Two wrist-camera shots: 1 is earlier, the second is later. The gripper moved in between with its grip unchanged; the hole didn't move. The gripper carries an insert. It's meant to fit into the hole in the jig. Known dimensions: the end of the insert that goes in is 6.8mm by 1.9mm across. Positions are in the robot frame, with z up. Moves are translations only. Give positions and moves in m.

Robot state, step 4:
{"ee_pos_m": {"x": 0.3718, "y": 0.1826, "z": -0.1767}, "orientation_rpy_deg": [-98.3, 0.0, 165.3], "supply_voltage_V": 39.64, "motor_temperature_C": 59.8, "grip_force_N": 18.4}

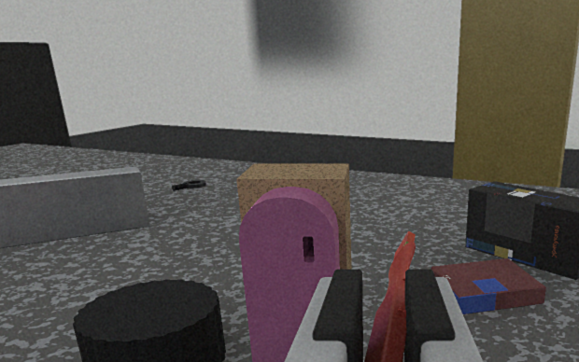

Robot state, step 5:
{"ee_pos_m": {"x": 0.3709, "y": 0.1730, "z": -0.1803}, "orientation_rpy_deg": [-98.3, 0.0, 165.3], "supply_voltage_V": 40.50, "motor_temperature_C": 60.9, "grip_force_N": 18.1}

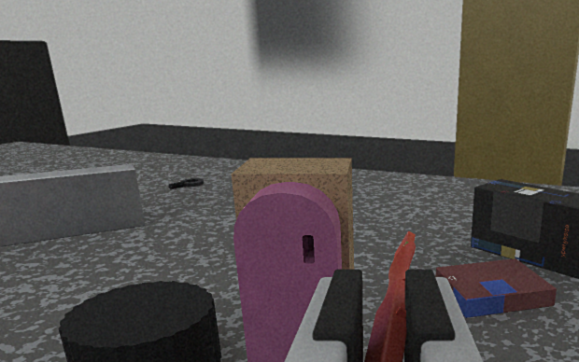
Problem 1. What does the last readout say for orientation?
[-98.3, 0.0, 165.3]
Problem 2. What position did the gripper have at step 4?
{"x": 0.3718, "y": 0.1826, "z": -0.1767}
